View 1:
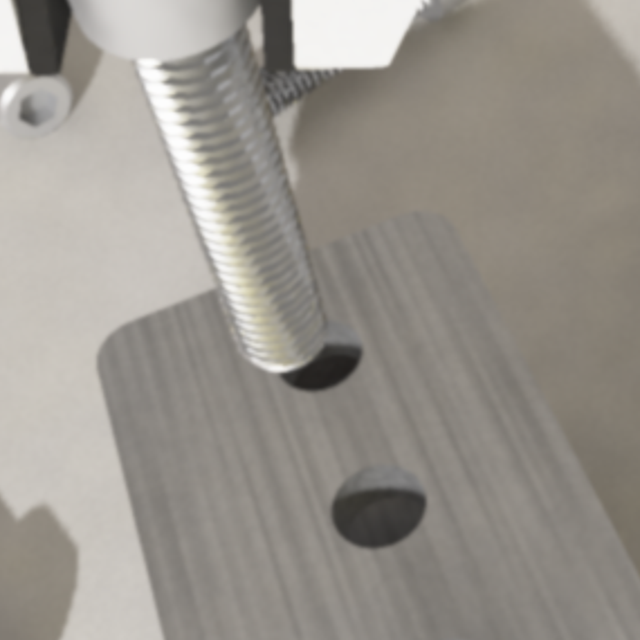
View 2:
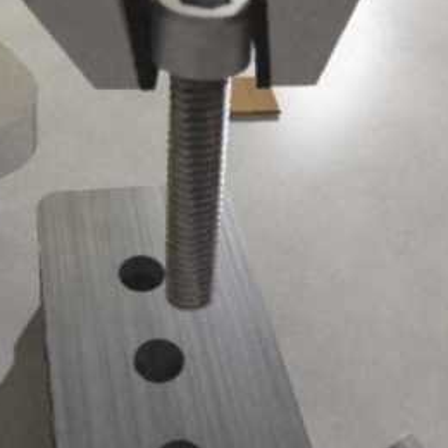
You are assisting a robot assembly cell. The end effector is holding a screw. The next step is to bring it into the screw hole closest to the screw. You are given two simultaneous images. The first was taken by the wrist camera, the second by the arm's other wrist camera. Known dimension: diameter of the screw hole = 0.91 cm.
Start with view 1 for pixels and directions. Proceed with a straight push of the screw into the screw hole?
No. Tilt the screw's rear end 3° left and 9° to the far side, pivoting on its tip. Shift the screw 2 mm right and 3 mm to the near side. Then slide it straight in.
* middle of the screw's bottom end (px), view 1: (282, 332)
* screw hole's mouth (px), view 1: (378, 505)
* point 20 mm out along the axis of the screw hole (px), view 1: (328, 377)
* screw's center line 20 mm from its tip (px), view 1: (237, 191)
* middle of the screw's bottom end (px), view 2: (189, 295)
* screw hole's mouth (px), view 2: (159, 360)
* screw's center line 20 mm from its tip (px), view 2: (194, 193)
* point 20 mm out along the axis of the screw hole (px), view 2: (169, 292)
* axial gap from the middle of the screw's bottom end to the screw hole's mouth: 24 mm
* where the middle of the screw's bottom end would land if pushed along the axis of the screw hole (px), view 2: (174, 375)
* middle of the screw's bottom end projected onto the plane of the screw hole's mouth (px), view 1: (346, 486)
